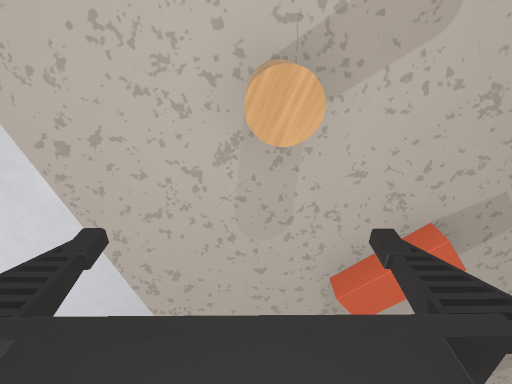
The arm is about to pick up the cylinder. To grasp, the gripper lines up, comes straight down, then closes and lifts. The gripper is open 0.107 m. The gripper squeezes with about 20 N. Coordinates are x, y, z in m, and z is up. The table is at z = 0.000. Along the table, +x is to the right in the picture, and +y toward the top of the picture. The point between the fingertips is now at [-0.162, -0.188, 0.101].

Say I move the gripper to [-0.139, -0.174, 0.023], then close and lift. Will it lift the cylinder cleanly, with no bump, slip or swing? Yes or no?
No

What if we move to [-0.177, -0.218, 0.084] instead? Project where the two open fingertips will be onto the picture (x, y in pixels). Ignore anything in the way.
[108, 263] and [316, 262]

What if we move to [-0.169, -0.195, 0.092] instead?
[104, 235] and [341, 235]
